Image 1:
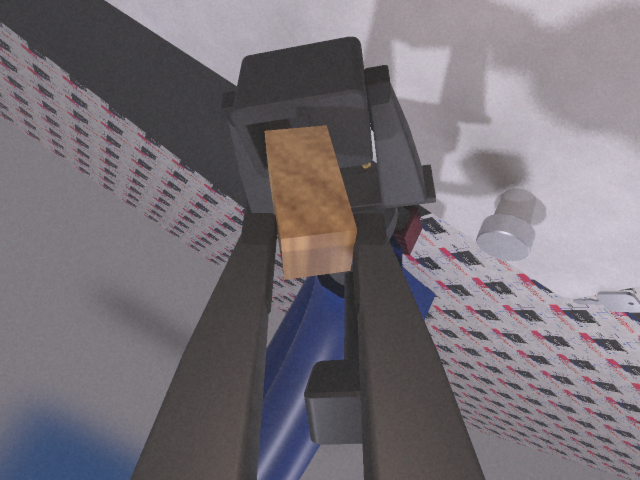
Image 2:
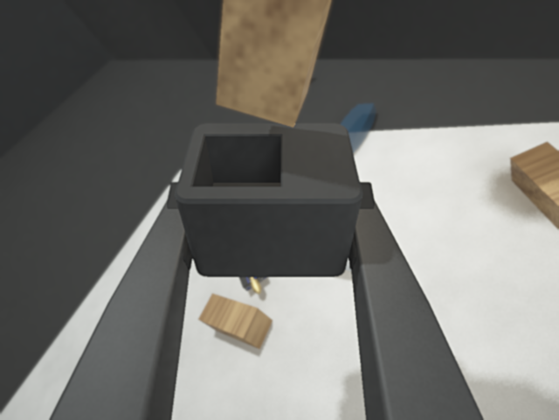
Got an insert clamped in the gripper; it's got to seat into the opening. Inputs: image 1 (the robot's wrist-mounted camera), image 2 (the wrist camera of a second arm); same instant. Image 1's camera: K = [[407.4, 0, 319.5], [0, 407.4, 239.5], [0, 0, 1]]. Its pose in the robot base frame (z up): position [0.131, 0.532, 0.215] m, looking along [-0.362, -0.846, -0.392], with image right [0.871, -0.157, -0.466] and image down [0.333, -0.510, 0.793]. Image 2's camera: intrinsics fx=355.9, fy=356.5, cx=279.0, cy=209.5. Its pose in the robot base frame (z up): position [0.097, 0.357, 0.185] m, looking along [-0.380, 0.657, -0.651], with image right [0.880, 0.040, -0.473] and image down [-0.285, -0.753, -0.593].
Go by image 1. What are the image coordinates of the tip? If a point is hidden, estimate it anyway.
(296,152)
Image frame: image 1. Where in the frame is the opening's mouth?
(284,144)
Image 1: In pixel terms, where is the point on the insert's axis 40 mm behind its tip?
(317,253)
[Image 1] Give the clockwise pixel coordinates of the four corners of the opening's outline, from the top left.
(245,125), (307,116), (320,162), (265,169)
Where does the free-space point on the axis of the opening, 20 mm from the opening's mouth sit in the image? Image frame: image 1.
(281,187)
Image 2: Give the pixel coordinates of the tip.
(264,97)
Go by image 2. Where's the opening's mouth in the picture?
(240,158)
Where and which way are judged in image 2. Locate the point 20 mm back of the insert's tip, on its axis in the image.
(279,12)
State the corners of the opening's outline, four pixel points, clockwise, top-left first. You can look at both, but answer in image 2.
(205,134), (281,134), (281,185), (191,185)
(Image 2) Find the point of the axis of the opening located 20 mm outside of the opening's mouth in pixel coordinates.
(232,86)
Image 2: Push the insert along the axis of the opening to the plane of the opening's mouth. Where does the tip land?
(266,140)
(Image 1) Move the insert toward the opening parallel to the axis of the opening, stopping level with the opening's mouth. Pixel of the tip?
(297,125)
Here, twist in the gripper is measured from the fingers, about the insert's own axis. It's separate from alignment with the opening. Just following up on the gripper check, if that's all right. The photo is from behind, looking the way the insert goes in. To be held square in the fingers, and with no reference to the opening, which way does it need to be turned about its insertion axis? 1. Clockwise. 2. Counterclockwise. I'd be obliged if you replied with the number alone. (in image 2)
2
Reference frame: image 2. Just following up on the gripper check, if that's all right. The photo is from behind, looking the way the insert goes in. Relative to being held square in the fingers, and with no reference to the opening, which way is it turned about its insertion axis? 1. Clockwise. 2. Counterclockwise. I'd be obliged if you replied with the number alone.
1
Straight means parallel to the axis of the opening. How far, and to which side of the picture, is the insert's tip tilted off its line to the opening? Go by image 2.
11° to the left
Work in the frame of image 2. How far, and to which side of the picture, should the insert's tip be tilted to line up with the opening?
11° to the right
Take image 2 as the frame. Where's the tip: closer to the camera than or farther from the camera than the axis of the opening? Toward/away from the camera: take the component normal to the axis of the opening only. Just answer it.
Farther
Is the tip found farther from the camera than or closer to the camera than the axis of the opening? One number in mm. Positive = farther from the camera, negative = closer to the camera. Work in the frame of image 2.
7.2
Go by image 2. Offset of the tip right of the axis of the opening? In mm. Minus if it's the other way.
7.4
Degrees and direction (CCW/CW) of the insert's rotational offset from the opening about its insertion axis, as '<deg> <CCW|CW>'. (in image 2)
13 CW
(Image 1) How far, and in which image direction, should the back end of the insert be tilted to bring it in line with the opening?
10° to the left
